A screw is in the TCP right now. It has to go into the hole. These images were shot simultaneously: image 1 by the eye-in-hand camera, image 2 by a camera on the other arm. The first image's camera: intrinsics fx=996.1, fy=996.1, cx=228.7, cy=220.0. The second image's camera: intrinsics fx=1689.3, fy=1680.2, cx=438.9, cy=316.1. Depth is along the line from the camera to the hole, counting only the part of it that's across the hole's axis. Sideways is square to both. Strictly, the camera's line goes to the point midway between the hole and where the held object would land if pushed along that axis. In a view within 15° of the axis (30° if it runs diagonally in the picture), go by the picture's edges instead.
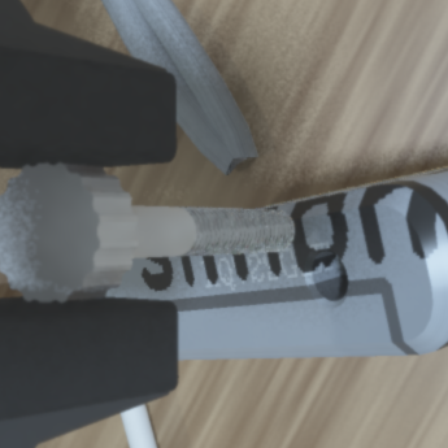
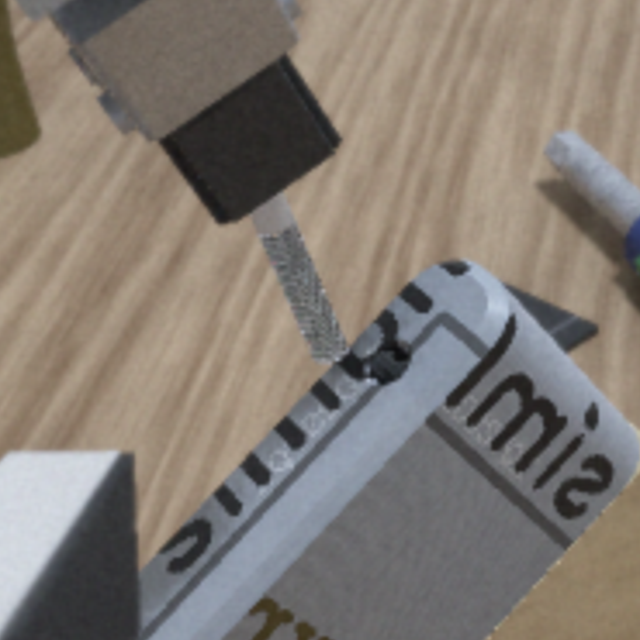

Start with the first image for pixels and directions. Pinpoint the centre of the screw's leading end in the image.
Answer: (277, 230)

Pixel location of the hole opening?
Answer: (326, 277)

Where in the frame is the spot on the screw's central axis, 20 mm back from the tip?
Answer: (177, 231)

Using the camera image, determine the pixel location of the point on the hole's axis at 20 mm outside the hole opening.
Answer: (186, 318)

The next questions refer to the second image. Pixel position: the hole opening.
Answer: (387, 362)

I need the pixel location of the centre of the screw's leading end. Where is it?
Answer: (330, 353)

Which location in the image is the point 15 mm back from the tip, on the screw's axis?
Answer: (290, 259)

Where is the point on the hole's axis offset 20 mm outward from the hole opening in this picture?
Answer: (298, 279)

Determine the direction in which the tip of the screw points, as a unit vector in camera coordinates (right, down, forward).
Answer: [0.30, 0.78, 0.55]

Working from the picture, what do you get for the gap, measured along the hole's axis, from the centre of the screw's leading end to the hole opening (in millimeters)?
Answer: 2.3

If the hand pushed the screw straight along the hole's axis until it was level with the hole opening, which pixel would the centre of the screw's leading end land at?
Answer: (340, 362)

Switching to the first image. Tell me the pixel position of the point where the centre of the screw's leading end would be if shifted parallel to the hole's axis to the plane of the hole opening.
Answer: (291, 227)

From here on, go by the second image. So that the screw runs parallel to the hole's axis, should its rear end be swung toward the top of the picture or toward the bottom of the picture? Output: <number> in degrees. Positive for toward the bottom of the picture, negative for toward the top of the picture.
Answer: 20.5

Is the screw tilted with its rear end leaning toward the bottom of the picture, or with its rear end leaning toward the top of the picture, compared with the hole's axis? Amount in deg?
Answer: 20.5° up

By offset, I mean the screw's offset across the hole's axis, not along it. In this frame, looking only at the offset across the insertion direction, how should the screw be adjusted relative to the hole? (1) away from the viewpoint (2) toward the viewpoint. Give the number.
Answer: 2

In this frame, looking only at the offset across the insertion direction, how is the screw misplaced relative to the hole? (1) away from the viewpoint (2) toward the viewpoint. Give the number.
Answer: 1

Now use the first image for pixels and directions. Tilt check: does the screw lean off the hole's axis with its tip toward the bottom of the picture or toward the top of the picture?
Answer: down

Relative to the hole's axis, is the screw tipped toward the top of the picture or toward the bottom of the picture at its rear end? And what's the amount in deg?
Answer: 5.6° up

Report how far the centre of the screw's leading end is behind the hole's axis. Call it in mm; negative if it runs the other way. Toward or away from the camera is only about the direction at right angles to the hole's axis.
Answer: 3.5

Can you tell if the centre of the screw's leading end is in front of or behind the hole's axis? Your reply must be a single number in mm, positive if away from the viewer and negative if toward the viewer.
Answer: 3.5
